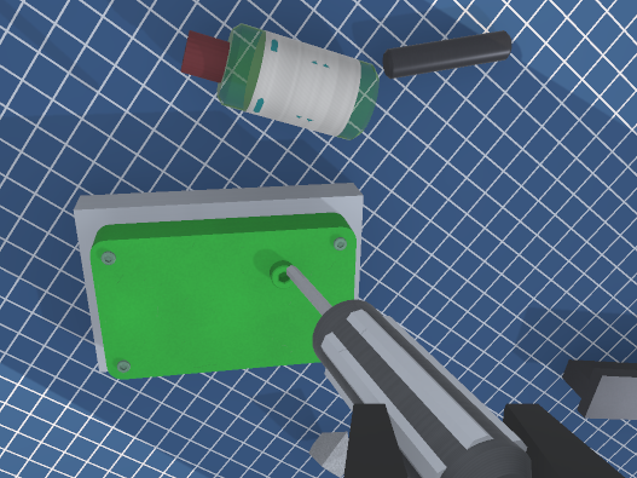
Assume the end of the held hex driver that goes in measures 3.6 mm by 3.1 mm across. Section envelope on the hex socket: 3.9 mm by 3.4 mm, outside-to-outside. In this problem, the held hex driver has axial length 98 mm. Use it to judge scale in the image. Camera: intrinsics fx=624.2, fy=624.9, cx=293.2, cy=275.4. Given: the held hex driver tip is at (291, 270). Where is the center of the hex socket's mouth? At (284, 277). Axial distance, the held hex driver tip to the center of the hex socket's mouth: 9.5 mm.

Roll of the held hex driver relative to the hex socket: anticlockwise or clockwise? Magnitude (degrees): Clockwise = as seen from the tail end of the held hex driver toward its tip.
Can't tell exactly from this view: somewhere between 20° clockwise and 8° anticlockwise. A closer look or another angle would help.

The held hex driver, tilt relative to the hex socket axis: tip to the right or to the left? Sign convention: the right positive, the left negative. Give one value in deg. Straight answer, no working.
-11

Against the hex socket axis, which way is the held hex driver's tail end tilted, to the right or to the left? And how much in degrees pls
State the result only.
11° right

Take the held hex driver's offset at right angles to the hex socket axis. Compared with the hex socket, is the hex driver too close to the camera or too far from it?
Too close

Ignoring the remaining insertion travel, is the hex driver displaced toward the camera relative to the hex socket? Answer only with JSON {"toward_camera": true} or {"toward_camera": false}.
{"toward_camera": true}

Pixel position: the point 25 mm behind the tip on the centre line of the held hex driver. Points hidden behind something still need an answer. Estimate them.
(323, 307)

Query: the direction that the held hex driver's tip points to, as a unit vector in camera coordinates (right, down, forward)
[-0.35, -0.39, 0.85]

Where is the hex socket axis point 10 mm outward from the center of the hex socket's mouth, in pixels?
(288, 292)

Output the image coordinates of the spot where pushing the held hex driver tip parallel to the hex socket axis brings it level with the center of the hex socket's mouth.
(286, 257)

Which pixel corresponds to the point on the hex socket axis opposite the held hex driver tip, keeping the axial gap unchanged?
(288, 291)

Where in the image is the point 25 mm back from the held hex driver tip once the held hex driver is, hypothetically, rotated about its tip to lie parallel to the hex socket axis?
(305, 310)
